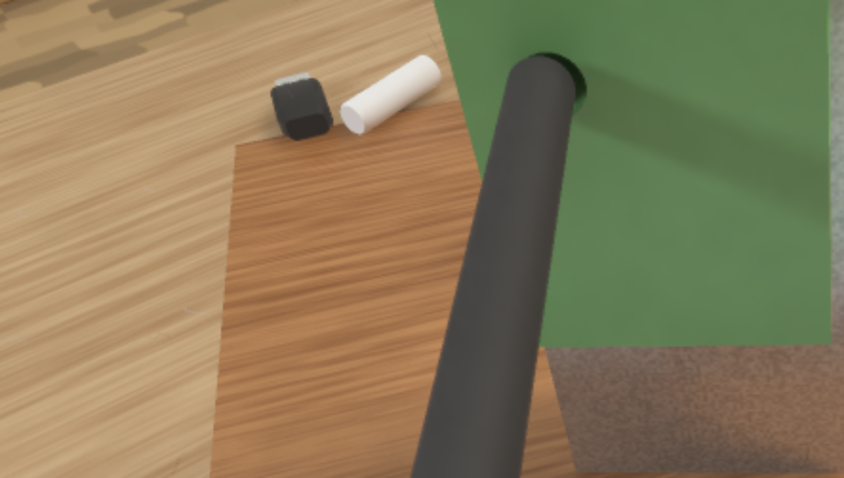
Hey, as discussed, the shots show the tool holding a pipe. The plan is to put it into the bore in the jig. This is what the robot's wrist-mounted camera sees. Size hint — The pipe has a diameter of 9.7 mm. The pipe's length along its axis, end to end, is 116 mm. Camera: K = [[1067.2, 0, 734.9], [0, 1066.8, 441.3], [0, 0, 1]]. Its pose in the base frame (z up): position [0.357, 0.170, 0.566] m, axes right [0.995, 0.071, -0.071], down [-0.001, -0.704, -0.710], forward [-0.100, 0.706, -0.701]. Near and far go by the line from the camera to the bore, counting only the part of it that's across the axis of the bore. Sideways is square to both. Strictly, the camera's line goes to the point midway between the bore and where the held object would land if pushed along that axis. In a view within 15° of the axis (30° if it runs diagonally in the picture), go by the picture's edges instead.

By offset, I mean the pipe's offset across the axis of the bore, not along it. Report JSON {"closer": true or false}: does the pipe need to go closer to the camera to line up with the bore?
{"closer": false}
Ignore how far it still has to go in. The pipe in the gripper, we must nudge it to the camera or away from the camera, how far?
Away from the camera, 0.6 mm.
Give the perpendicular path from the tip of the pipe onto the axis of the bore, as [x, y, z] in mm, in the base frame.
[0.7, 0.0, -1.2]
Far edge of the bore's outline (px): x=539, y=115
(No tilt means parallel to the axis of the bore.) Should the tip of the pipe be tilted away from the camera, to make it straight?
No
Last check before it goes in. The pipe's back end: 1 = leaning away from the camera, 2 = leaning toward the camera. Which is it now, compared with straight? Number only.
2
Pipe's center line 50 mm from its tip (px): x=500, y=301
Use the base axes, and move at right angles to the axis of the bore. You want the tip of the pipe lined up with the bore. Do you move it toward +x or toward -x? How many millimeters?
+x, 0.7 mm
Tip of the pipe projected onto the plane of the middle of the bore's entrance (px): x=545, y=79
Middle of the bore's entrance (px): x=551, y=86
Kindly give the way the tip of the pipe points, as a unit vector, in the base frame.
[-0.11, 0.99, 0.01]
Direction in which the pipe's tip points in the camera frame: [-0.04, -0.70, 0.71]
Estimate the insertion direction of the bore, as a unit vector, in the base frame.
[0.00, 1.00, 0.00]
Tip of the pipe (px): x=541, y=88
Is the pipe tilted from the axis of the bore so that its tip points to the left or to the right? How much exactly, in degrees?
Left, 6°
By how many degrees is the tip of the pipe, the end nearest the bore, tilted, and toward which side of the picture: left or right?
6° to the left
